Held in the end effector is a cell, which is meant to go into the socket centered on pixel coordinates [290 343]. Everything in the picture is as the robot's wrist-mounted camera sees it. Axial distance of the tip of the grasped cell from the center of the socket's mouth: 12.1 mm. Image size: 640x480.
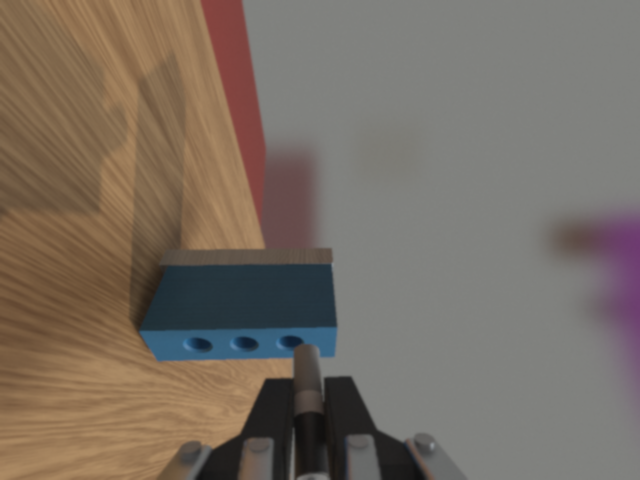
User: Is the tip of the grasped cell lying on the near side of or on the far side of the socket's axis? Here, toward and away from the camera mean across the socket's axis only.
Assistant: near side
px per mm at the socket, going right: 2.2
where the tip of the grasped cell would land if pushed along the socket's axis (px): (306, 325)
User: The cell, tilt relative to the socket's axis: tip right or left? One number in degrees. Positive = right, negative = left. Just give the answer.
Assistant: -2
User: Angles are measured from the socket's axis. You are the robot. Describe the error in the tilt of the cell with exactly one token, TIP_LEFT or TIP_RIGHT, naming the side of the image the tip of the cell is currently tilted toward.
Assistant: TIP_LEFT
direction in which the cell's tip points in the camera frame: [-0.07, -0.59, 0.80]
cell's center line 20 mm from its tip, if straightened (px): (306, 402)
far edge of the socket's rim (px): (290, 349)
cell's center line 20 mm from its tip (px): (308, 399)
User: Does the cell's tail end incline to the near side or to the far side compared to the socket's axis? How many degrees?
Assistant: 5 deg to the near side
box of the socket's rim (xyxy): [278, 336, 302, 349]
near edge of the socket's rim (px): (290, 336)
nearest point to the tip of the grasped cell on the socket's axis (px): (289, 368)
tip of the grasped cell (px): (306, 350)
